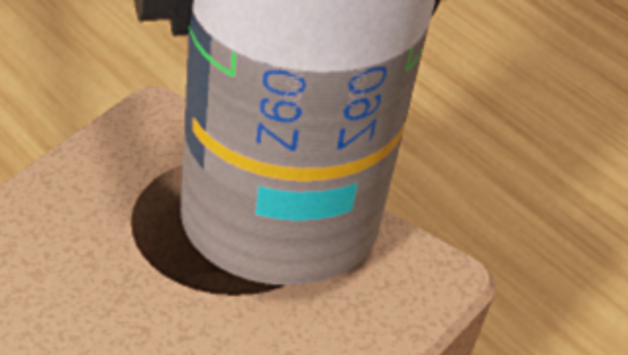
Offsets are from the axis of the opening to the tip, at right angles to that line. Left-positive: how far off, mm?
-8.3 mm
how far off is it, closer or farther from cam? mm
closer, 1.0 mm
